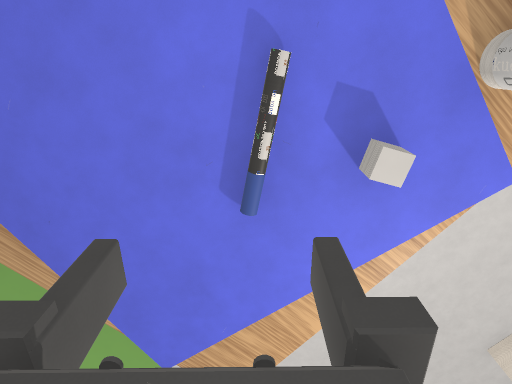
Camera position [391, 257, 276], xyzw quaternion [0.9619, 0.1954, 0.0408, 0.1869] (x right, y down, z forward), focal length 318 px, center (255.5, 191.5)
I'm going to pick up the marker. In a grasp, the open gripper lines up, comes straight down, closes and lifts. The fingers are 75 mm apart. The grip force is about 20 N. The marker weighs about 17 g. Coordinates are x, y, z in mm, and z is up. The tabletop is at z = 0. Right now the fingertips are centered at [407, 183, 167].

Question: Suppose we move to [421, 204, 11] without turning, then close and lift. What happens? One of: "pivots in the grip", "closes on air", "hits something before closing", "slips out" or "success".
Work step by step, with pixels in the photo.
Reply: Open fingertips: [217, 140] and [306, 140]
Their height above the table: 11 mm
Way in: clear.
The fingers overlap it by 5 mm from their tips.
They meet a corner or a slope.
That's too steep for friction to hold.
Answer: slips out

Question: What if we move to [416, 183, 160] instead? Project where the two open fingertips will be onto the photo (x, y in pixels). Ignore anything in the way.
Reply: [151, 258] and [326, 256]

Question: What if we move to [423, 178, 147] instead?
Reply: [170, 256] and [328, 255]
